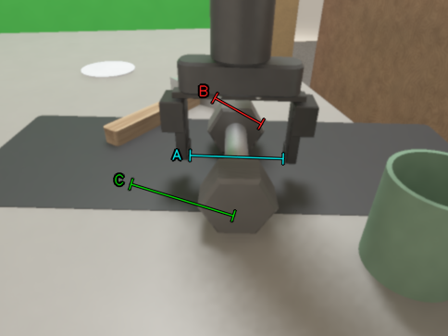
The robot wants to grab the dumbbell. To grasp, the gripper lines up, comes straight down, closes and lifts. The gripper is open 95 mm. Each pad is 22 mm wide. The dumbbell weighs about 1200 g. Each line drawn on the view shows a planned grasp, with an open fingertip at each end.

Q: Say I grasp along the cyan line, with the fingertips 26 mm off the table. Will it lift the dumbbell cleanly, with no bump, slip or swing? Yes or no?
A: Yes
